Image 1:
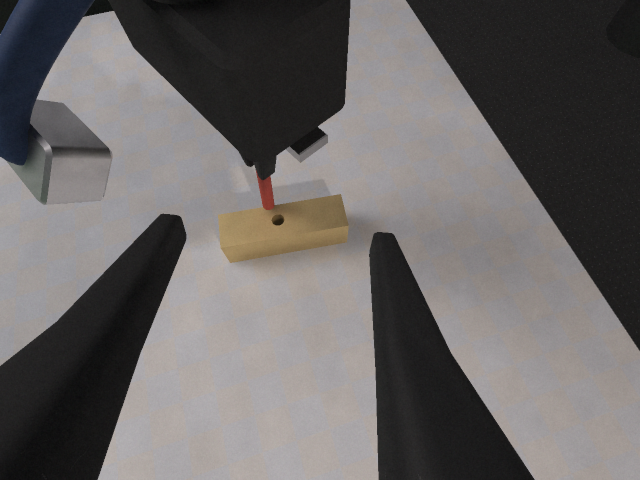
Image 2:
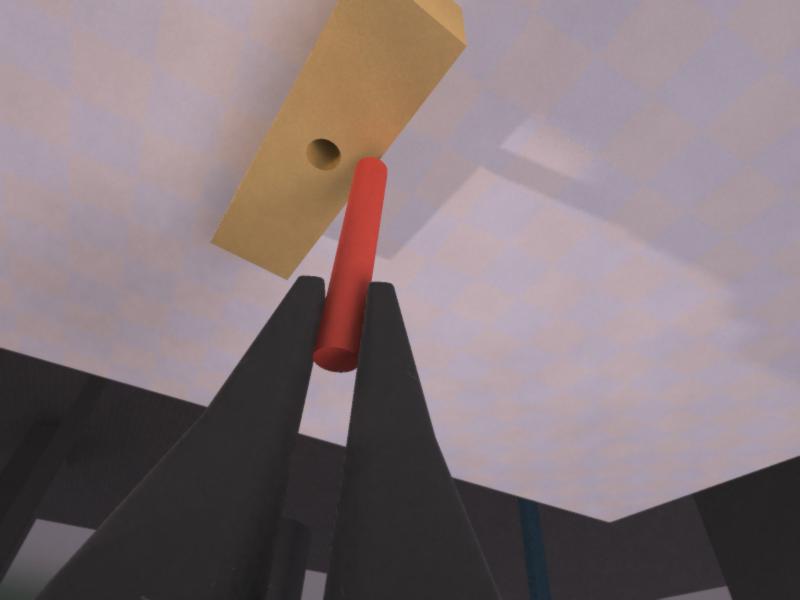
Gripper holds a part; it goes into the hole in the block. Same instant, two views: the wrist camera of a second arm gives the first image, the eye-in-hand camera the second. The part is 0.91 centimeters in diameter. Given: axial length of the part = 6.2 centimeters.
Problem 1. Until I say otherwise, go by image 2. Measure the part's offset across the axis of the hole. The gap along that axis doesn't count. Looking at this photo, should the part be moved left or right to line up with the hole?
It should be moved left.
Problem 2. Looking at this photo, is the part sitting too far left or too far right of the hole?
It's sitting too far right.
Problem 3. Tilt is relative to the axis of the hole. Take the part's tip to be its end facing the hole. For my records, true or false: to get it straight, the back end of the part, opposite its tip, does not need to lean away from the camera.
True
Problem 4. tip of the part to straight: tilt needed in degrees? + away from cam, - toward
+3.5°
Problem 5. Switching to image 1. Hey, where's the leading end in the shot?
(268,205)
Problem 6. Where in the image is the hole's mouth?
(278,219)
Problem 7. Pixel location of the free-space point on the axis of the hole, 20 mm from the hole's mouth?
(274,206)
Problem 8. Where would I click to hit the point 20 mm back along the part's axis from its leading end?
(266,189)
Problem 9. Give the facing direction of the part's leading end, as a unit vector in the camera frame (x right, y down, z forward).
[-0.04, 0.45, 0.89]
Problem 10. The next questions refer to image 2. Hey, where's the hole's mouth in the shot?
(323,154)
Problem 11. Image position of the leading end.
(371,171)
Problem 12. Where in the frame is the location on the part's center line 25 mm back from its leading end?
(360,231)
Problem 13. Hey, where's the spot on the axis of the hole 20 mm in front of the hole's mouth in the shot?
(310,196)
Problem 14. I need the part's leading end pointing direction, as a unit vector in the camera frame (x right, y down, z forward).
[0.07, -0.76, 0.64]
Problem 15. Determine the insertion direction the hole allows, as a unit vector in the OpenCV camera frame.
[0.05, -0.73, 0.69]
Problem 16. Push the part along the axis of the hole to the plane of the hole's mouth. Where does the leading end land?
(372,166)
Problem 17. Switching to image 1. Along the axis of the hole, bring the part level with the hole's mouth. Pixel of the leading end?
(269,206)
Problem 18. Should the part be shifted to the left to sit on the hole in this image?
No
